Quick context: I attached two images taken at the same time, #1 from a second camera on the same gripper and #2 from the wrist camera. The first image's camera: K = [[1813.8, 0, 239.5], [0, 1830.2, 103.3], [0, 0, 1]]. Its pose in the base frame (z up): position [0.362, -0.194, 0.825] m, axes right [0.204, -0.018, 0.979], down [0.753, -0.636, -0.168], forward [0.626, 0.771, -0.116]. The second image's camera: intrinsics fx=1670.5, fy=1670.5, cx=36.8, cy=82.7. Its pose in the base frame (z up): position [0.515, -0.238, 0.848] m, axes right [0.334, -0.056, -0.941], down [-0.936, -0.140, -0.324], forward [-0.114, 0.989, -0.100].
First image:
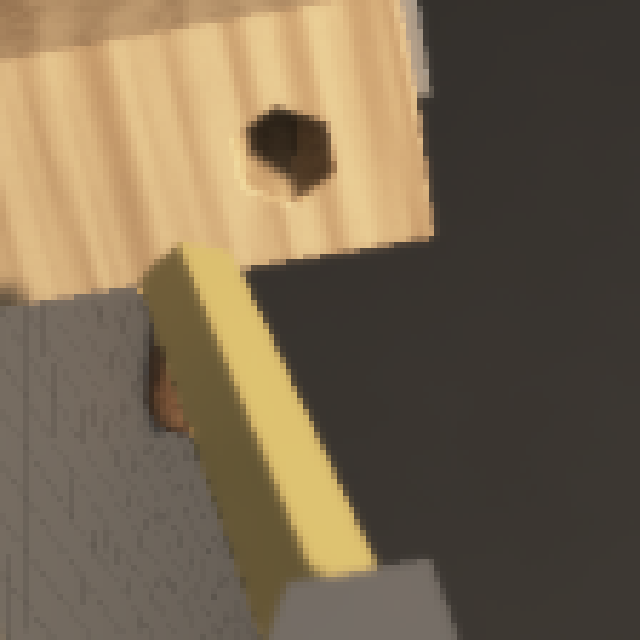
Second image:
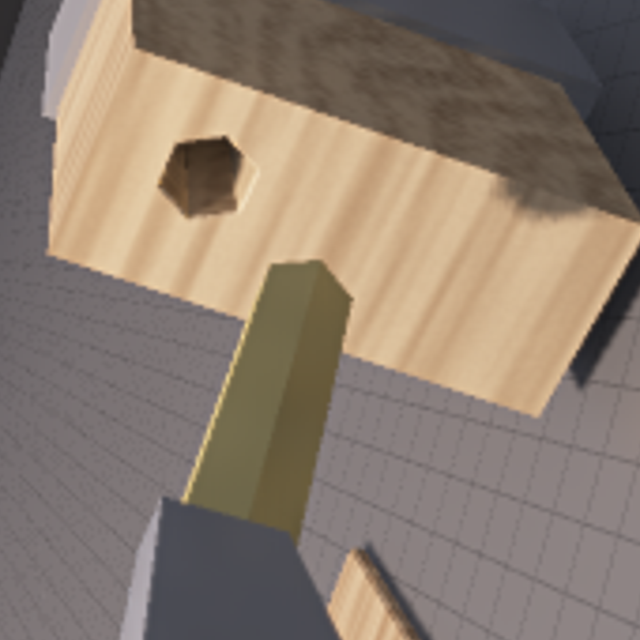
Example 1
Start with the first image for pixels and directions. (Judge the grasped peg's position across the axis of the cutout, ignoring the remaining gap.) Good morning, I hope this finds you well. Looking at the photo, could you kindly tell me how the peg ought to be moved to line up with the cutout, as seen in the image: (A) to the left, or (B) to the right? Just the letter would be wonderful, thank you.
B
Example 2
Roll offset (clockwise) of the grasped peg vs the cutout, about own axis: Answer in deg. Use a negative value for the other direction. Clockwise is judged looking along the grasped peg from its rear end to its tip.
-2
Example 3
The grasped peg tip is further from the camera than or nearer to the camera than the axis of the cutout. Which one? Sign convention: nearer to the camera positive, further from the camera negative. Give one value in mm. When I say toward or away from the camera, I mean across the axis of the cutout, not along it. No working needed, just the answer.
-3.4
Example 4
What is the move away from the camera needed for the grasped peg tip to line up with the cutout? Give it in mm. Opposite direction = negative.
-3.4
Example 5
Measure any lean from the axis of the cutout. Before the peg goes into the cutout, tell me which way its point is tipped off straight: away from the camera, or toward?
Away
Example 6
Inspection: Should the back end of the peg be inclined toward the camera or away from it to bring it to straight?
The back end should be inclined 3° away from the camera.
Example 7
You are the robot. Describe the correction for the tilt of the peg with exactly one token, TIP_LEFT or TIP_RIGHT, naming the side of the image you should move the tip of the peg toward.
TIP_RIGHT
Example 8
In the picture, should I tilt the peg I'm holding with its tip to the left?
No
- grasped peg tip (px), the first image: (190, 287)
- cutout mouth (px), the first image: (284, 156)
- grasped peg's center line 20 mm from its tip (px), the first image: (233, 394)
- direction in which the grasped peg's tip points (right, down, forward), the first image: [-0.21, -0.37, 0.91]
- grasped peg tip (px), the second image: (302, 301)
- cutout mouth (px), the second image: (208, 178)
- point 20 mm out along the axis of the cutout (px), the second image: (218, 263)
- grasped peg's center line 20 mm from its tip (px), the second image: (277, 387)
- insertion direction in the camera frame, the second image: [0.04, -0.40, 0.92]
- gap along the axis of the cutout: 24.0 mm
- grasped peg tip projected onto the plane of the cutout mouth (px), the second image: (281, 195)
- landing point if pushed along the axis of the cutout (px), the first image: (205, 177)
